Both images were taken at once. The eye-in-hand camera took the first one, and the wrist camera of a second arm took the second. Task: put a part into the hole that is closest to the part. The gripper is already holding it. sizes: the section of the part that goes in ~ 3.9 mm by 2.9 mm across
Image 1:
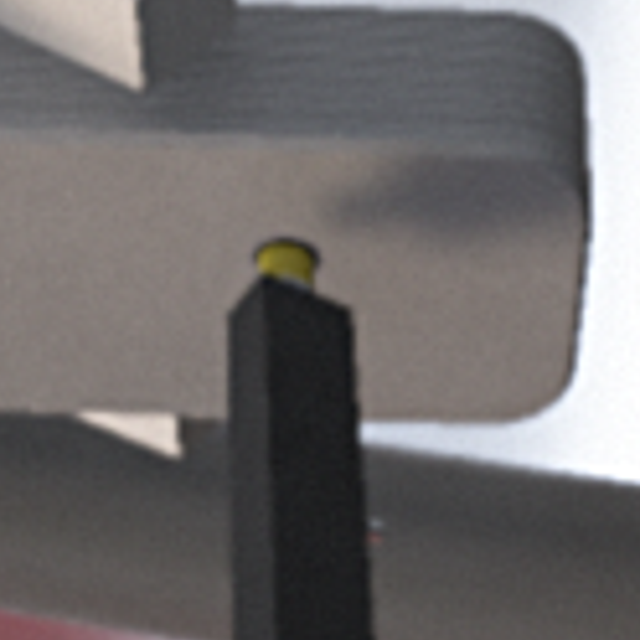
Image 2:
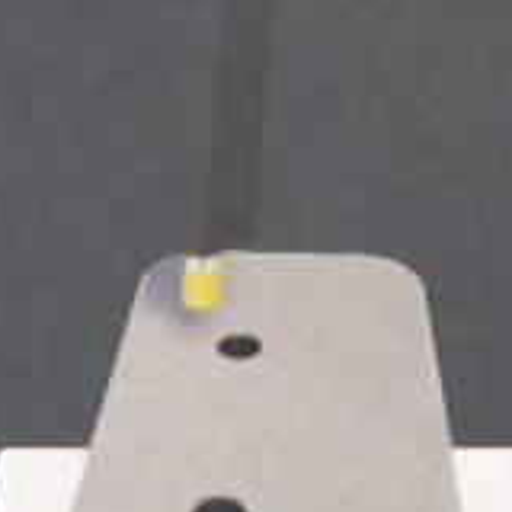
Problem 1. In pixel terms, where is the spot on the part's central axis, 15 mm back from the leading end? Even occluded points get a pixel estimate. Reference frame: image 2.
(214, 122)
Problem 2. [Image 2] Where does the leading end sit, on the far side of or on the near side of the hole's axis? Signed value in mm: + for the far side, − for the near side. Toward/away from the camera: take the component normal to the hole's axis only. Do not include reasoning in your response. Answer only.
0.4
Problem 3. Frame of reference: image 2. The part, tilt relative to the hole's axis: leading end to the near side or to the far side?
near side
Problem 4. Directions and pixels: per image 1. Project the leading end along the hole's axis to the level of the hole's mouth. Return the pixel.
(290, 223)
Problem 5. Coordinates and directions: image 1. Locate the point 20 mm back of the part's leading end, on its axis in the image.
(297, 481)
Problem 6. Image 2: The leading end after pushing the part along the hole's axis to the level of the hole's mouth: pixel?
(202, 344)
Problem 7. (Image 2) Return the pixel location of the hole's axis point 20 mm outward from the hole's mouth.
(241, 114)
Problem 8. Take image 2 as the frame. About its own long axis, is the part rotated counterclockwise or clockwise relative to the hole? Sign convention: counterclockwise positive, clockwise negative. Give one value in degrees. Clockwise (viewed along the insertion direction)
-32
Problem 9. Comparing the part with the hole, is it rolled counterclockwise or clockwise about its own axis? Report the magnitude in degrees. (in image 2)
32° clockwise
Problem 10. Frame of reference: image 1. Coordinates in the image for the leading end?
(287, 260)
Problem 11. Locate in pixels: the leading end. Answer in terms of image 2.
(202, 301)
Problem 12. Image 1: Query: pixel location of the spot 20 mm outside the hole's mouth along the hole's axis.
(271, 459)
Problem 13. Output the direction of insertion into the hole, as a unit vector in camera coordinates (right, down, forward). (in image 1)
[0.03, -0.77, 0.63]
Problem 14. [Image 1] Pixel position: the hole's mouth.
(287, 258)
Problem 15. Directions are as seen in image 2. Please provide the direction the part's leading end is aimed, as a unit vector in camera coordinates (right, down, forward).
[-0.08, 0.98, 0.18]
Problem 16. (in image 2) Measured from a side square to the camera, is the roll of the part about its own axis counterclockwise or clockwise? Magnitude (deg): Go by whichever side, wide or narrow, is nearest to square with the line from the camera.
Unclear from this view: probably between 49° clockwise and 17° clockwise. I'd look again from closer, or from another side.
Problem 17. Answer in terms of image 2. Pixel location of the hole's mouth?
(239, 346)
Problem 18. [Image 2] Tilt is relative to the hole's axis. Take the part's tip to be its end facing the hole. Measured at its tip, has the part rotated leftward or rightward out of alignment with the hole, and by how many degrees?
Leftward, 4°
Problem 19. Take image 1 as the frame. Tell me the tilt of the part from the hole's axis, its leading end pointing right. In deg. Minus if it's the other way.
-5
